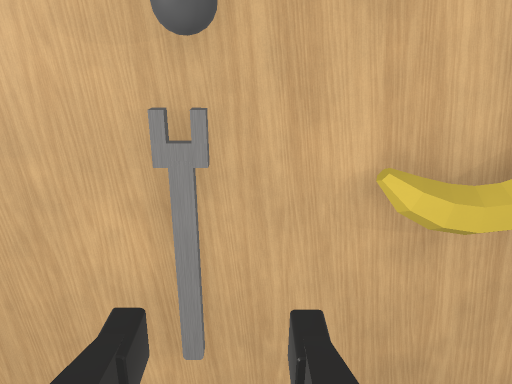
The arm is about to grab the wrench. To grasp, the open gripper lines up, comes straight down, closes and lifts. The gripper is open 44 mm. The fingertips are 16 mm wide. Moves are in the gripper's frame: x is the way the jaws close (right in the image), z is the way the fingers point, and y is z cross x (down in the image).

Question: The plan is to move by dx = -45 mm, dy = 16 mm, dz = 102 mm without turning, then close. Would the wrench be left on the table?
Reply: Yes.

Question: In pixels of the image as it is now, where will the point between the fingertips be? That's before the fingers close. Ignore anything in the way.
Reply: (155, 234)

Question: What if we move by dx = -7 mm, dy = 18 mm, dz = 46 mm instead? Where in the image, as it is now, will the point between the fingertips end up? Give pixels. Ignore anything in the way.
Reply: (213, 294)

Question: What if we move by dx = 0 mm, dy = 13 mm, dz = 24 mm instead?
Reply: (224, 317)
